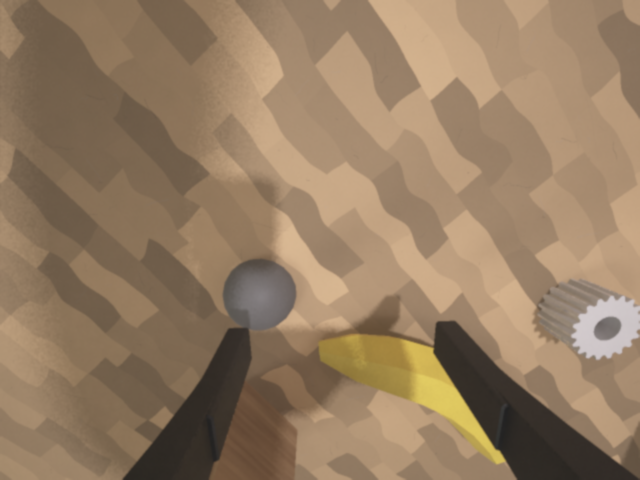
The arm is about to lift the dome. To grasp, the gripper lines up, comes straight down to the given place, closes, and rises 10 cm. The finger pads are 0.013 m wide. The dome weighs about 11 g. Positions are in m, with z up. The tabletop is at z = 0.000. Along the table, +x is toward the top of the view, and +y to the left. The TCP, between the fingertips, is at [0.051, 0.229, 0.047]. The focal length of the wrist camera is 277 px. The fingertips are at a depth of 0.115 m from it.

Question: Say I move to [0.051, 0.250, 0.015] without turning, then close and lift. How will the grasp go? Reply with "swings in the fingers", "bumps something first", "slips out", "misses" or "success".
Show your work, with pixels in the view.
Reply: Open fingertips: [224, 307] and [369, 303]
Their height above the table: 0.015 m
Way in: clear.
The fingers overlap it by 0.005 m from their tips.
They meet a corner or a slope.
That's too steep for friction to hold.
Answer: slips out

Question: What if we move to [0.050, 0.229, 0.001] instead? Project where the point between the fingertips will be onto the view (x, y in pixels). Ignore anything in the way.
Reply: [334, 293]

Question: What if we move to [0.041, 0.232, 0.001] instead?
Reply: [330, 309]

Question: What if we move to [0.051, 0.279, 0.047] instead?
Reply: [220, 342]
